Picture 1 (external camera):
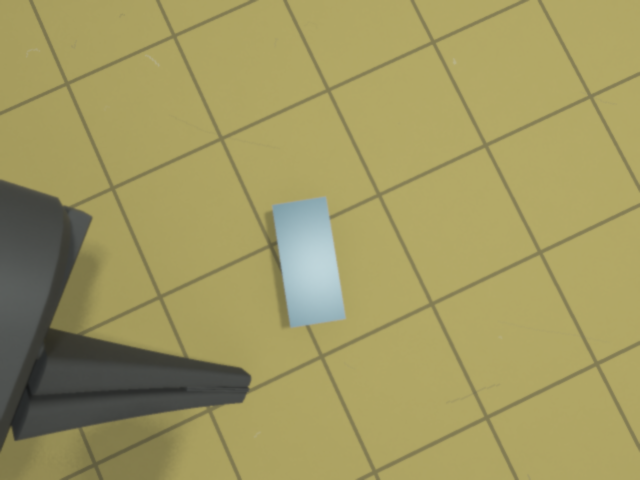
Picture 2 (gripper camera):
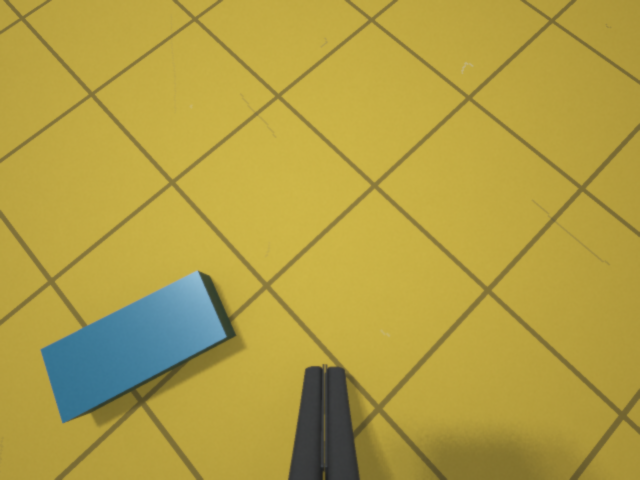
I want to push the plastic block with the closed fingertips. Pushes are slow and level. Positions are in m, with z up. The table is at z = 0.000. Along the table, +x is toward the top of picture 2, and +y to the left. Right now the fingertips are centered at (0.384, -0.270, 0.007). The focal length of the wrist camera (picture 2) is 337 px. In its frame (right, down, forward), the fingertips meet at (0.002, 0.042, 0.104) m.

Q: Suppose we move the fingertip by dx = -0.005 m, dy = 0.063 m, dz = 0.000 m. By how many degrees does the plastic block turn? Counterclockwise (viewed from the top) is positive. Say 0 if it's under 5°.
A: -10
